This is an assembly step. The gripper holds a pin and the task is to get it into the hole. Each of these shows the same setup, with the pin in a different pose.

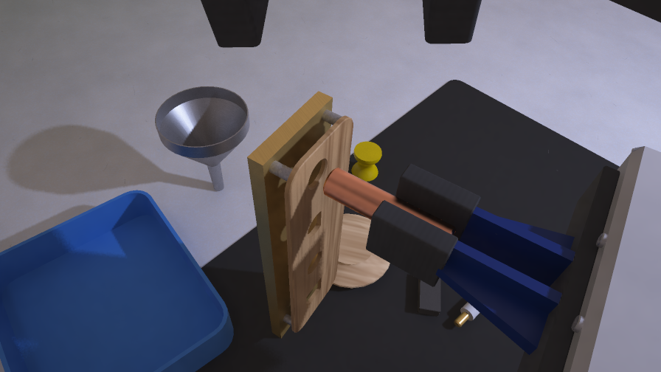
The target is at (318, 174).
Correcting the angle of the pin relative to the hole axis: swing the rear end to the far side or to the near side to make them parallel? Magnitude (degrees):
0.0°
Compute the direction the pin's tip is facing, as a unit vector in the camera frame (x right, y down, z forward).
[-0.84, -0.44, 0.31]

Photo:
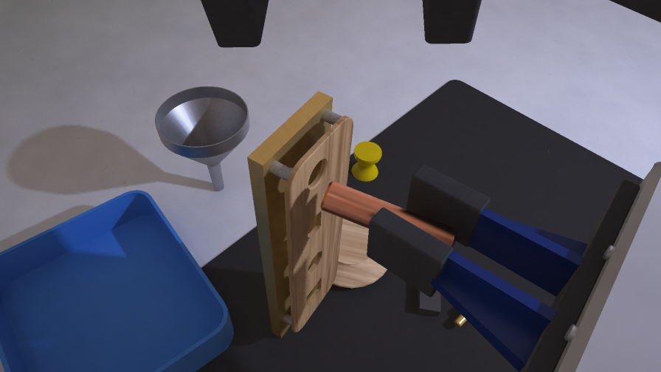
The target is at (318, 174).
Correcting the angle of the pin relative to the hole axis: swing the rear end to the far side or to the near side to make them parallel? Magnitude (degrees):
15.6° to the near side
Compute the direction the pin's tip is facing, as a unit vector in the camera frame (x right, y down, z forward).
[-0.93, -0.36, 0.05]

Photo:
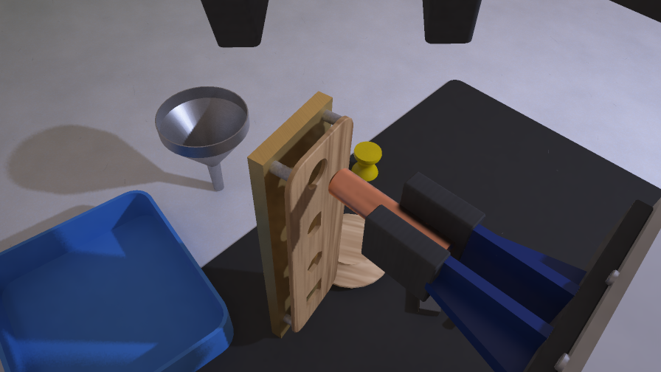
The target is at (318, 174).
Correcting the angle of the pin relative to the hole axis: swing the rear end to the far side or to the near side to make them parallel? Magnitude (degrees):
8.2° to the far side
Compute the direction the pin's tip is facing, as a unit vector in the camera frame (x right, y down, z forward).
[-0.73, -0.52, 0.44]

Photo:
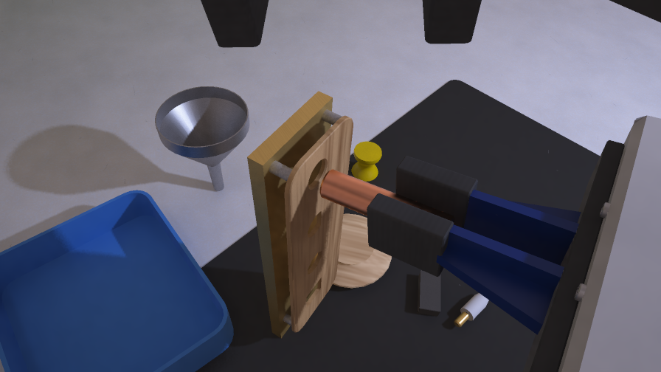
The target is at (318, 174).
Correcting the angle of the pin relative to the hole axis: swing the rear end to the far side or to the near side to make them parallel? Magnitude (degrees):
1.7° to the near side
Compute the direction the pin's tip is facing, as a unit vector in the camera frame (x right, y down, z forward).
[-0.89, -0.35, 0.29]

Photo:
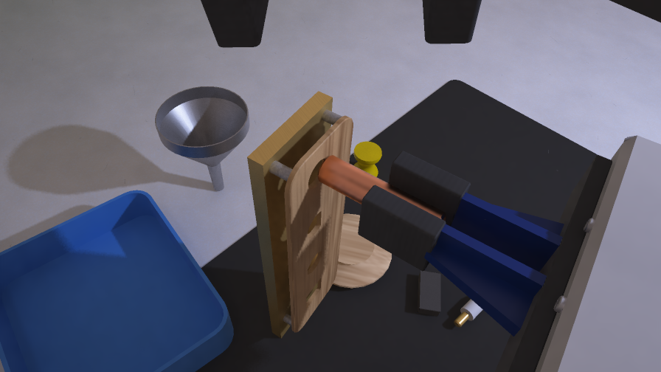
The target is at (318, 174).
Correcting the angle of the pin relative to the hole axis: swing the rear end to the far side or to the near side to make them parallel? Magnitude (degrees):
2.0° to the far side
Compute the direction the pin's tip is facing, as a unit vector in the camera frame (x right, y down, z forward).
[-0.83, -0.44, 0.35]

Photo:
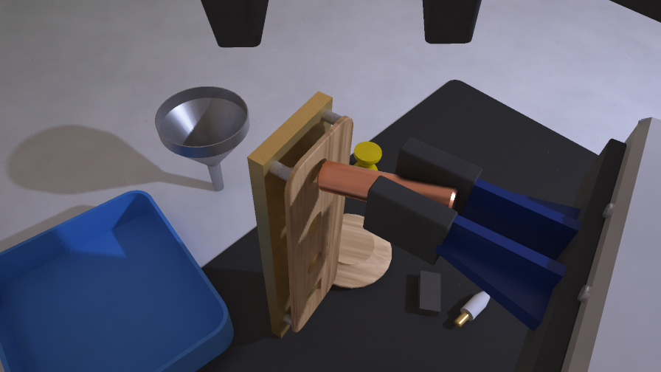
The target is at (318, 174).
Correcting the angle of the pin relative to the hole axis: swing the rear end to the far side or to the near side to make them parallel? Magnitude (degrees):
7.3° to the far side
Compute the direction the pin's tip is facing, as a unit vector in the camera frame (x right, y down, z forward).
[-0.88, -0.20, 0.42]

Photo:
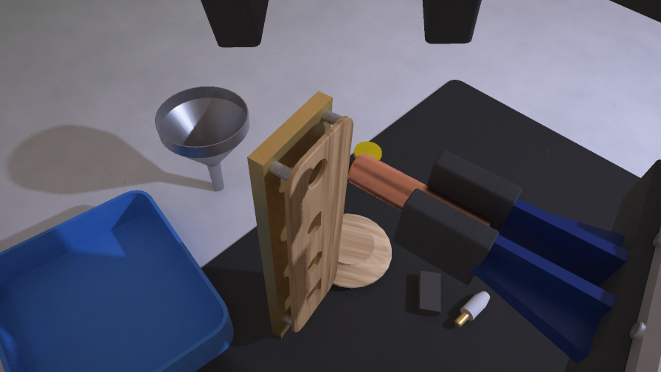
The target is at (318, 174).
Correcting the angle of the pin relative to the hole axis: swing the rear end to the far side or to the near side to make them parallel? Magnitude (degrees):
0.8° to the far side
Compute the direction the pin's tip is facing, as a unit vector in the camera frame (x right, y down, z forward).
[-0.82, -0.47, 0.33]

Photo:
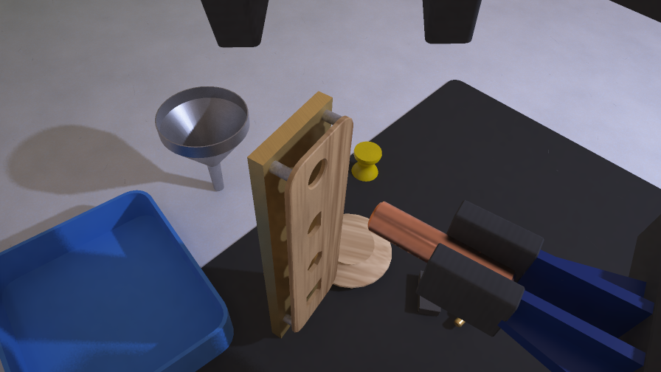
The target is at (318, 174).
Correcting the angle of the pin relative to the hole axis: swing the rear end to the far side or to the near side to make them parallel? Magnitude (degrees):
0.7° to the far side
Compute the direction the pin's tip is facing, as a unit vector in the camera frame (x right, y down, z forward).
[-0.83, -0.45, 0.33]
